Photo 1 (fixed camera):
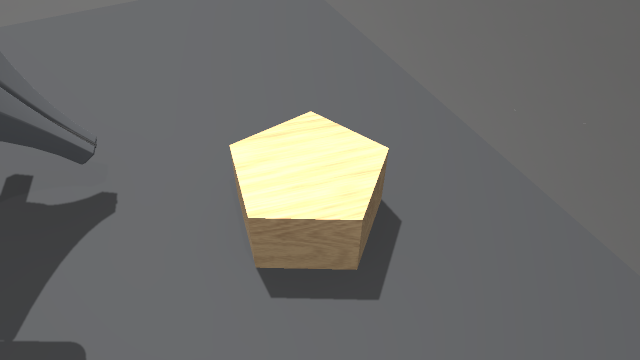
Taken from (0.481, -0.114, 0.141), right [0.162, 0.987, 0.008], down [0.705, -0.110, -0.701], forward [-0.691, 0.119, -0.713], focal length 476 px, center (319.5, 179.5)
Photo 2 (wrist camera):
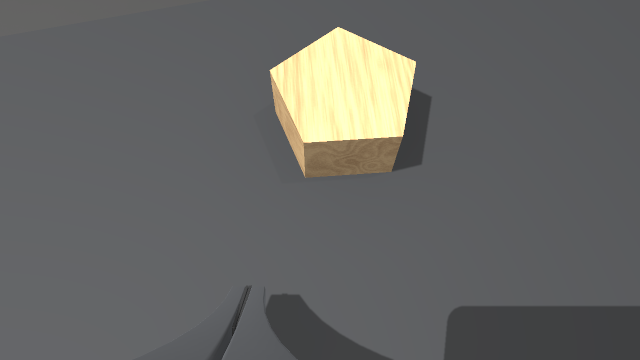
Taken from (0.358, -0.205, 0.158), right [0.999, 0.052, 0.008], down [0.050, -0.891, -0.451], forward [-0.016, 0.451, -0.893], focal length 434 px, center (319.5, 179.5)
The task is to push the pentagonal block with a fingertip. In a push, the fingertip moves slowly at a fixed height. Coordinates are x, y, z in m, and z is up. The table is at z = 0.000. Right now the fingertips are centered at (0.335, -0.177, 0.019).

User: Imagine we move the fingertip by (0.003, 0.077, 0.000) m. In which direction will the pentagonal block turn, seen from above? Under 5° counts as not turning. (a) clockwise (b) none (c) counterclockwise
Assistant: a

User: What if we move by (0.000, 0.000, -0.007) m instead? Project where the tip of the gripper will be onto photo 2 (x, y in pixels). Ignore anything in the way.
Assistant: (252, 299)

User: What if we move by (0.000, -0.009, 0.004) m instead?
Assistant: (243, 324)

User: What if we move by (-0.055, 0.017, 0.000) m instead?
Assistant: (91, 236)
